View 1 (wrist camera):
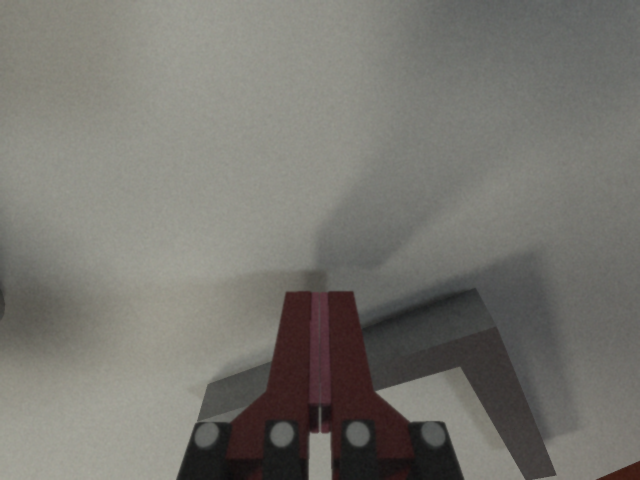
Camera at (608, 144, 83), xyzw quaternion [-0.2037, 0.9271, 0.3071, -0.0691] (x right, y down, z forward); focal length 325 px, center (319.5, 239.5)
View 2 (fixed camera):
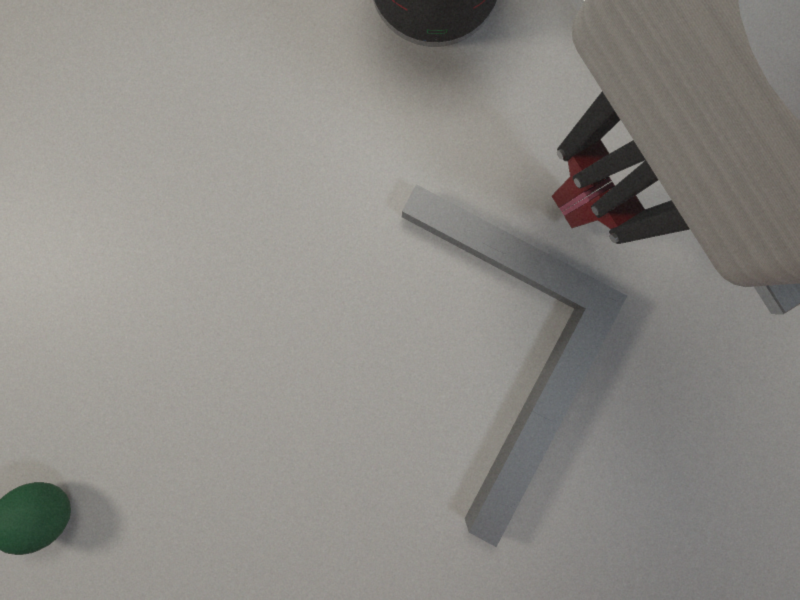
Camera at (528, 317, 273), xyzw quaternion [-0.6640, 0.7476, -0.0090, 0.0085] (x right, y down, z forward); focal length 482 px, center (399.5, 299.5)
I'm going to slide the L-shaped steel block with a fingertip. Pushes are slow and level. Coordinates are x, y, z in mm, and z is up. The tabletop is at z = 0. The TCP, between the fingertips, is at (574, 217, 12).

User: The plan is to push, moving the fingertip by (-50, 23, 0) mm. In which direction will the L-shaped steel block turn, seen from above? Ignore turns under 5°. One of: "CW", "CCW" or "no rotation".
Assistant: no rotation

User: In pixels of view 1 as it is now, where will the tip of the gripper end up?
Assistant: (409, 378)

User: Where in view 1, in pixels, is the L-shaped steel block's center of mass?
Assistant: (430, 394)
